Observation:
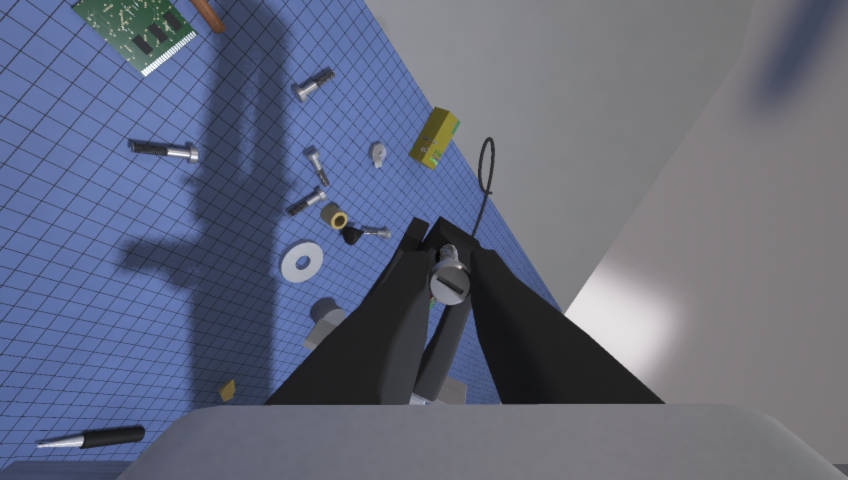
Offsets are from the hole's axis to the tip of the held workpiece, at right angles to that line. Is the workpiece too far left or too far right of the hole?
right
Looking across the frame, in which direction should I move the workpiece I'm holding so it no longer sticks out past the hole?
To the left.
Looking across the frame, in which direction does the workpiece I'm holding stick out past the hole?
To the right.
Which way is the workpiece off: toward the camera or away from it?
Toward the camera, 3.2 mm.
